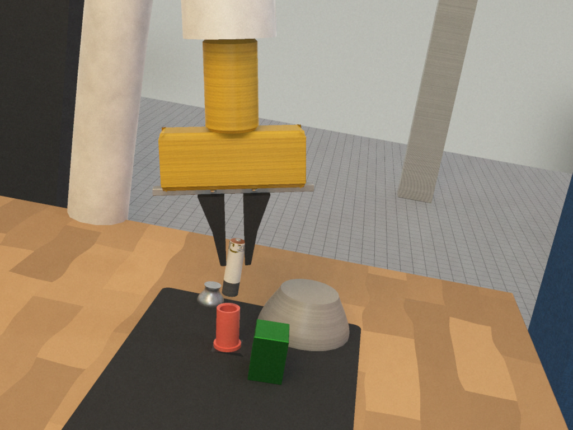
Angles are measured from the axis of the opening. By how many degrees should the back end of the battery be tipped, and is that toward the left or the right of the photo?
6°, toward the left.
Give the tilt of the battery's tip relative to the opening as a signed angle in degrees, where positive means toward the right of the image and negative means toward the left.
-6°
